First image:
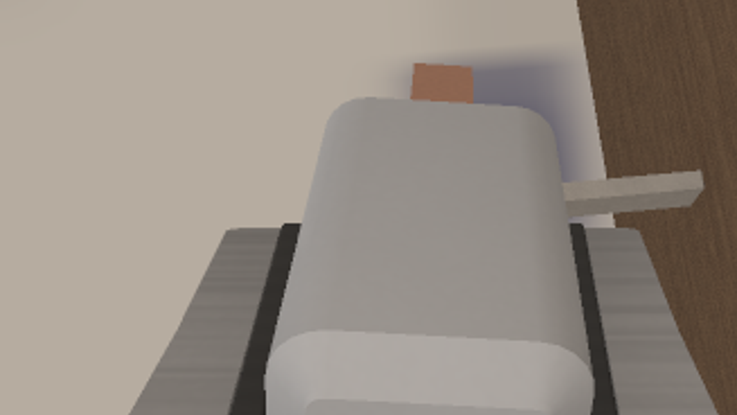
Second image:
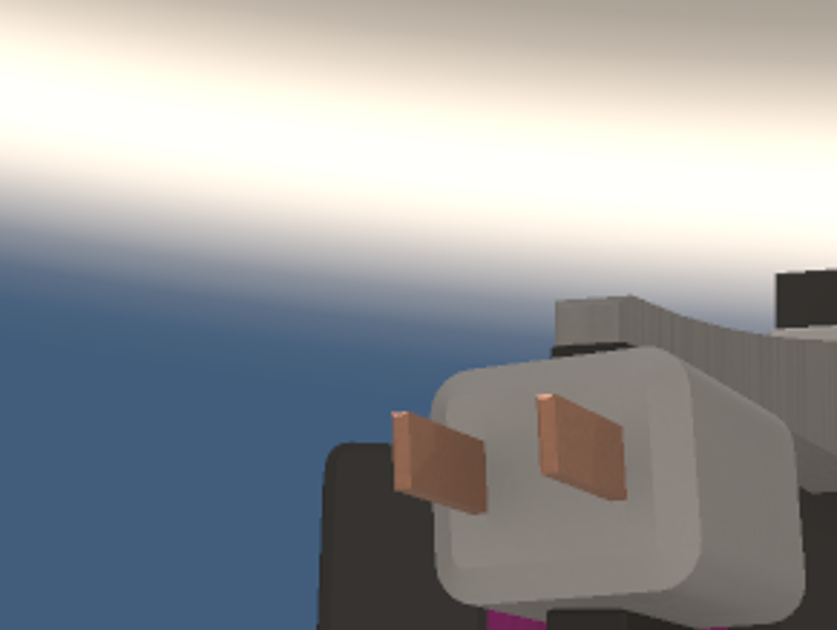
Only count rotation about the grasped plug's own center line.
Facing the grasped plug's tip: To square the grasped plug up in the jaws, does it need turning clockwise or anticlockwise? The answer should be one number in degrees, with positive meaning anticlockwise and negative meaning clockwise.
-4.0
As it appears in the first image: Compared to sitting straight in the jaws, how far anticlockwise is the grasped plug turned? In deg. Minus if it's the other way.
-4.0
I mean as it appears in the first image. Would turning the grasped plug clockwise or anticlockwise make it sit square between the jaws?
Anticlockwise
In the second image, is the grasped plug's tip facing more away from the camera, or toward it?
Toward
